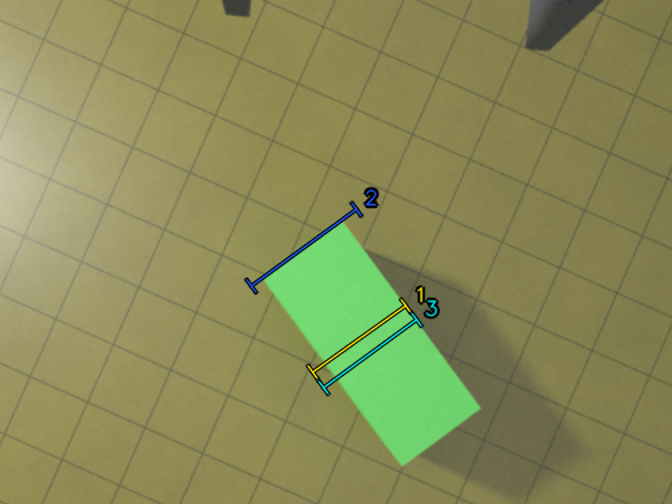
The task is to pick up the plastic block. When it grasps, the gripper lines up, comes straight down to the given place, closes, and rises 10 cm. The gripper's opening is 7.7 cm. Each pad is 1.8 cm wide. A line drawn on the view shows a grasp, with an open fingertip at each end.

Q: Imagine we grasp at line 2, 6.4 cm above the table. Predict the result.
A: It swings in the fingers, since they grip too far from its center of mass.
